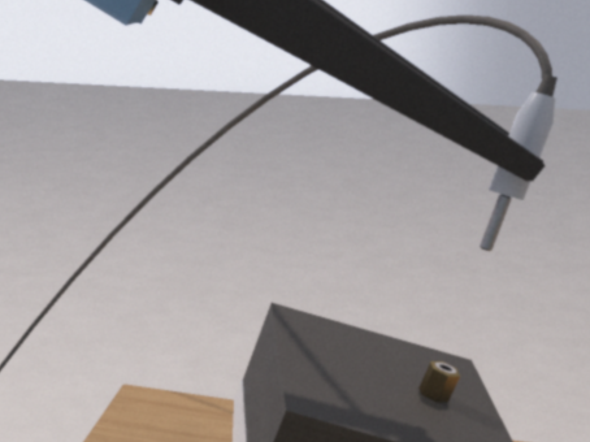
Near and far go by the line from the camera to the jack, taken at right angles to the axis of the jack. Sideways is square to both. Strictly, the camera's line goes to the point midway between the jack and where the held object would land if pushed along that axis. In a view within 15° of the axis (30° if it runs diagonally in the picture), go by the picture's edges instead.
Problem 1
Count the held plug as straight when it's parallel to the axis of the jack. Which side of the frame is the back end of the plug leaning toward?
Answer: Left
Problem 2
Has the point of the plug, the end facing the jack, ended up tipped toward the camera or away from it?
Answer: Toward the camera
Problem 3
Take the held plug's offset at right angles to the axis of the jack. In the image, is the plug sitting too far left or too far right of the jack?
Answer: Left
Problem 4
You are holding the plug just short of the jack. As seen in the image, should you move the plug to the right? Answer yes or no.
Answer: Yes
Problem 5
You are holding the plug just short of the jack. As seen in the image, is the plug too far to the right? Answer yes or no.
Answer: No
